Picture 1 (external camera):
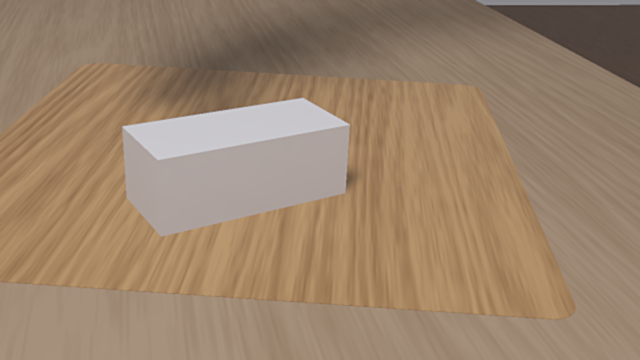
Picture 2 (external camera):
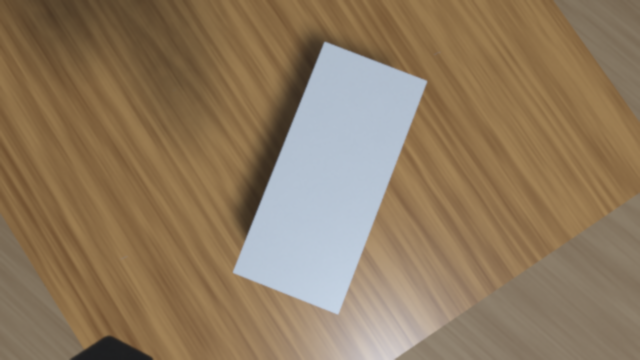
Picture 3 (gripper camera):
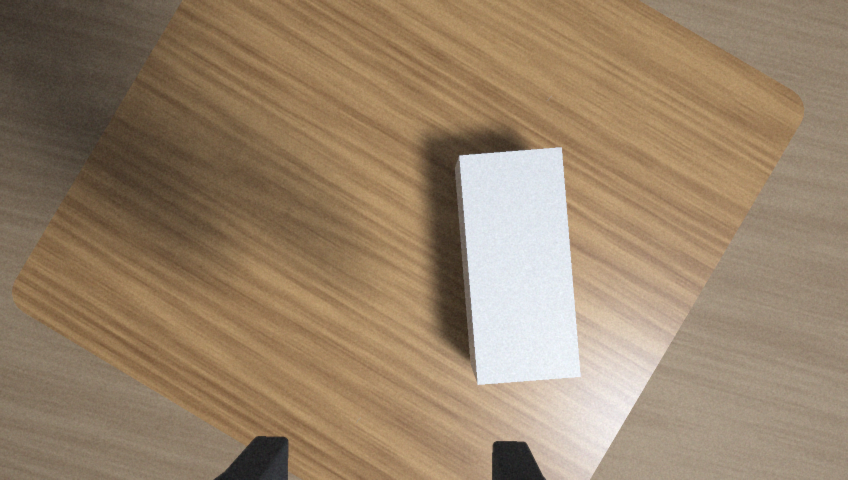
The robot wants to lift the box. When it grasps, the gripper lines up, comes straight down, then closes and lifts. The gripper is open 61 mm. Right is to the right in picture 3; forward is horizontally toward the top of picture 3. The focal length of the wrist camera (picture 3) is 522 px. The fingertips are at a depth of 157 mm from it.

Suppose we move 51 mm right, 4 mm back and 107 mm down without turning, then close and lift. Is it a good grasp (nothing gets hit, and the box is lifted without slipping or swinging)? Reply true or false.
false

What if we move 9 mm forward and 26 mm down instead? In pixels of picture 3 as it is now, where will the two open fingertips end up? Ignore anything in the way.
(308, 403) and (482, 407)

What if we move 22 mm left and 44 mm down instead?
(262, 414) and (420, 417)

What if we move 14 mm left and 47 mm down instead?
(284, 411) and (440, 414)

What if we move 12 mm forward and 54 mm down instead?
(324, 375) and (475, 378)
